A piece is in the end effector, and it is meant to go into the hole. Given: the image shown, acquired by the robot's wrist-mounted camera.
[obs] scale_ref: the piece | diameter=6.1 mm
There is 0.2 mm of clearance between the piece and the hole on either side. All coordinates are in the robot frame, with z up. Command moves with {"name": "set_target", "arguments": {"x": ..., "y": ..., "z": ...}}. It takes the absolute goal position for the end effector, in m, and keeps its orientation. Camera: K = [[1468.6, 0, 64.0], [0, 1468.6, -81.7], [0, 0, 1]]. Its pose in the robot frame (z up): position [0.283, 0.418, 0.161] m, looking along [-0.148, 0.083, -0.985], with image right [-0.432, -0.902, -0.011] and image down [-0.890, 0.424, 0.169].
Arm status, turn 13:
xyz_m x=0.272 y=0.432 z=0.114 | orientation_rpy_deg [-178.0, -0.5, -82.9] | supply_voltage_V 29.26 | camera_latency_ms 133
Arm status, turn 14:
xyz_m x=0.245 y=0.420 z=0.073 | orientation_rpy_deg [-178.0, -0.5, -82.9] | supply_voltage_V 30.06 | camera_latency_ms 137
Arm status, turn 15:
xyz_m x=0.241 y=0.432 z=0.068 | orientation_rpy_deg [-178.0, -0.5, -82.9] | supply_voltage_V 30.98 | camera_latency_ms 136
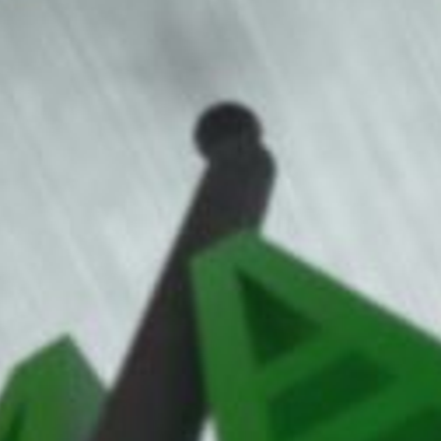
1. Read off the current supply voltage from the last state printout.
30.98 V
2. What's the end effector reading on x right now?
0.241 m
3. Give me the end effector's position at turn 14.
x=0.245 y=0.420 z=0.073
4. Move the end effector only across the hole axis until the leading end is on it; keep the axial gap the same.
{"name": "set_target", "arguments": {"x": 0.242, "y": 0.432, "z": 0.068}}
